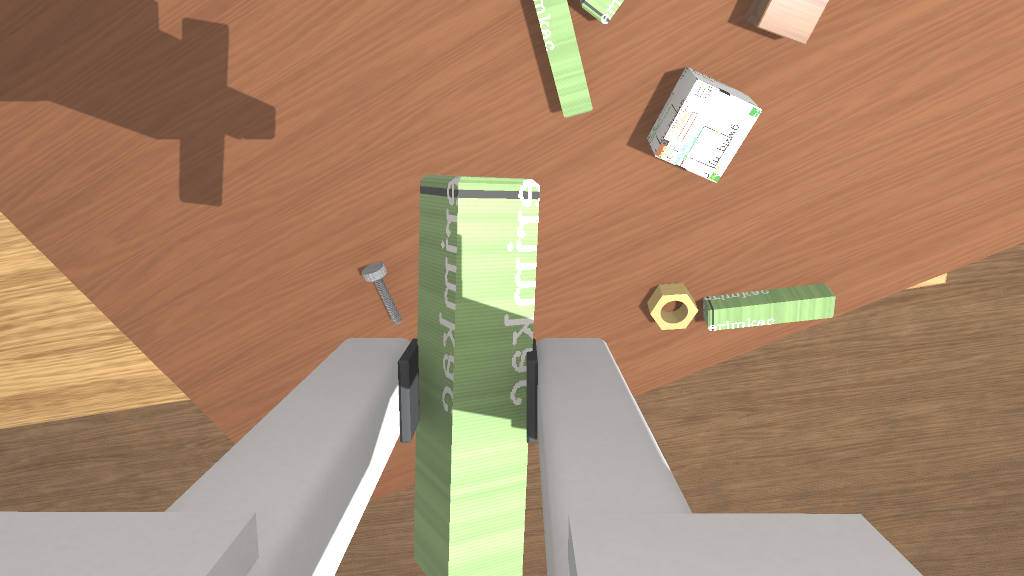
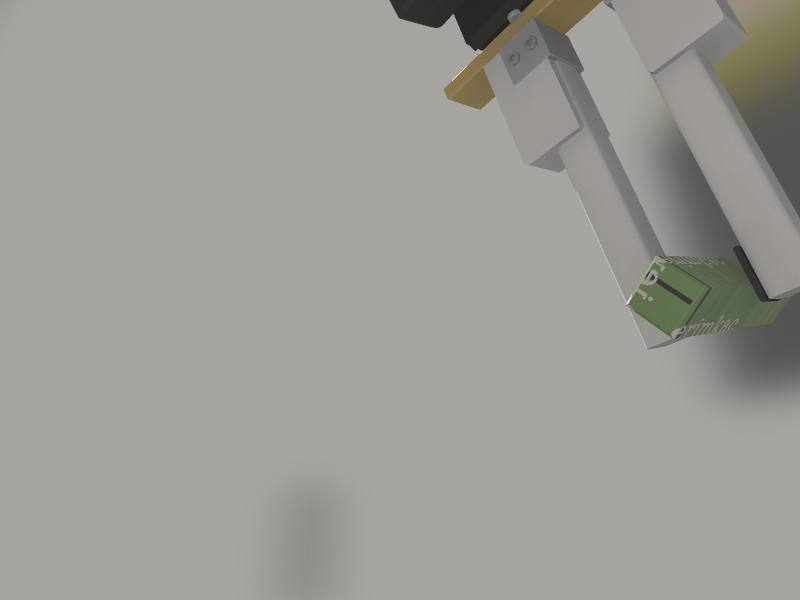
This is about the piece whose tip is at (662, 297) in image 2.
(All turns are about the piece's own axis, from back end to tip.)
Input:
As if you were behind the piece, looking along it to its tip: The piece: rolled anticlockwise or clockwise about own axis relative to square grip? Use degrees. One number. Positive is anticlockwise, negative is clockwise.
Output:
-31

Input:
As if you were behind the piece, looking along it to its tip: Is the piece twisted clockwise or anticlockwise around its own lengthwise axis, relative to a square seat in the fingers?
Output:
clockwise

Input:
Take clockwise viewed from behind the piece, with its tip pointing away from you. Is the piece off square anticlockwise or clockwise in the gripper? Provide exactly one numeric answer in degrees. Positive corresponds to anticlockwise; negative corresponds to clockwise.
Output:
-31

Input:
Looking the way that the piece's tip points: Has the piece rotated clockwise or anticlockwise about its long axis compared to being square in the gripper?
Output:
clockwise
